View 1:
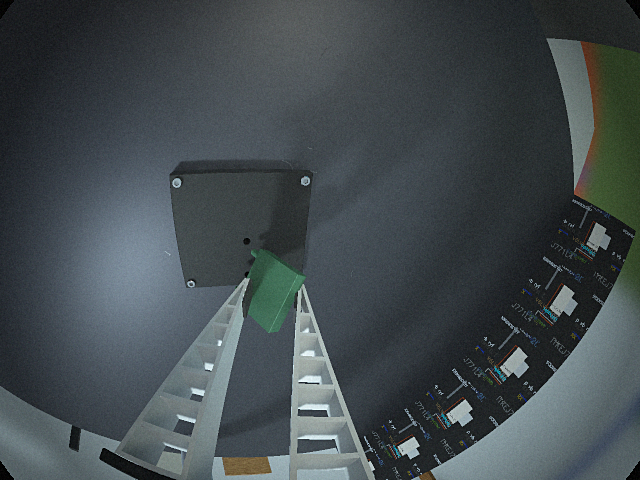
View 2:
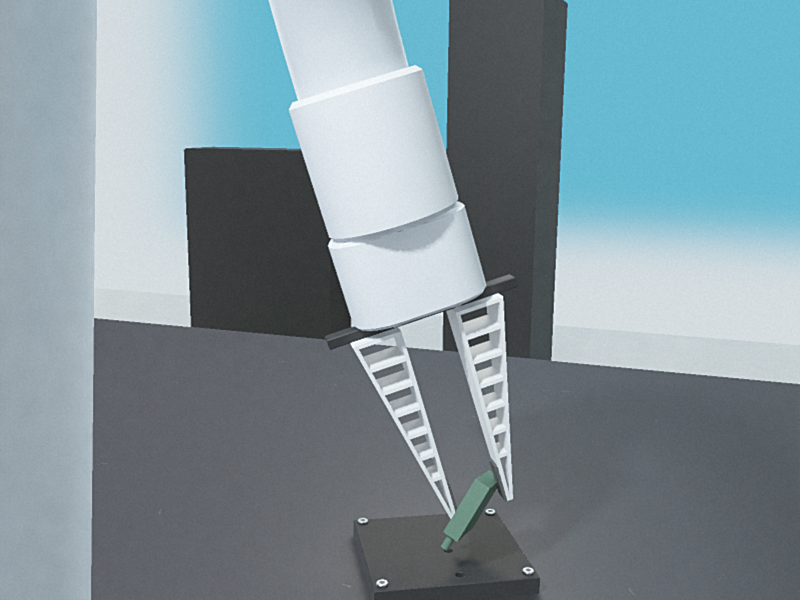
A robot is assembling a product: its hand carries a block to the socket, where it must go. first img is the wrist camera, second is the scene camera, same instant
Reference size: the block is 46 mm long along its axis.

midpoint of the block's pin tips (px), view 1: (244, 270)
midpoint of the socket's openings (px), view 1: (247, 258)
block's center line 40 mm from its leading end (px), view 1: (281, 300)
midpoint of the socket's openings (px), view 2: (453, 562)
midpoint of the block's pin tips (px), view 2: (450, 543)
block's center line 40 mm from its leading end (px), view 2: (484, 487)
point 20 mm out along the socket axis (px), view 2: (454, 531)
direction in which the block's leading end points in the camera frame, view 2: [-0.50, 0.86, 0.10]
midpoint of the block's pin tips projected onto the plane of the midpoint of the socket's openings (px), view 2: (449, 563)
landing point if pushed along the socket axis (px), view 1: (243, 260)
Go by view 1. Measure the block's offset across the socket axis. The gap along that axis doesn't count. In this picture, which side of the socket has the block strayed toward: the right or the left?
It has strayed toward the left.
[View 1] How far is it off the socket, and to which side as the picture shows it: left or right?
2.9 mm to the left
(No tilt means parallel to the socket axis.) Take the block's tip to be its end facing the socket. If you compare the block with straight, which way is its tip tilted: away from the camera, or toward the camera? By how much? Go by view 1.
Toward the camera, 3.1 degrees
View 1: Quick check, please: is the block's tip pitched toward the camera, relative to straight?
Yes
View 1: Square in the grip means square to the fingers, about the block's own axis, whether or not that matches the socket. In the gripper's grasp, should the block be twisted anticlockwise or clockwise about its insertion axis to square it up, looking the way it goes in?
Anticlockwise
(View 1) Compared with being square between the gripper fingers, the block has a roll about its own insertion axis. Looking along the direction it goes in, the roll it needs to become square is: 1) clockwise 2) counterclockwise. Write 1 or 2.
2
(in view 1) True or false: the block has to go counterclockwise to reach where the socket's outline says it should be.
True.
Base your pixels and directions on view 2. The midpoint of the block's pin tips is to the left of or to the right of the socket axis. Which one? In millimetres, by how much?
left, 2.4 mm
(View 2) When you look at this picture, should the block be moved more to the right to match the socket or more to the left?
right
